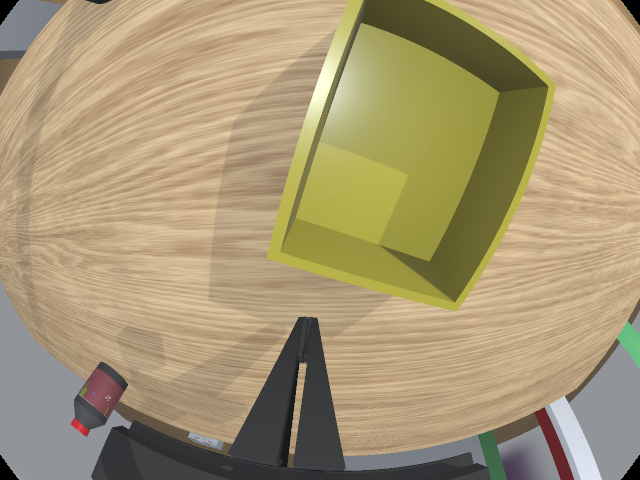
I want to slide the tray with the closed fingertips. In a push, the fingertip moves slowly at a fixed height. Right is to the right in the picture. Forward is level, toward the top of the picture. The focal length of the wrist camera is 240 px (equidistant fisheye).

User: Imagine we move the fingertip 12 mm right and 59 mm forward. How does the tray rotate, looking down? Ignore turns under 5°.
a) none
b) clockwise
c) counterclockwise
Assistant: b
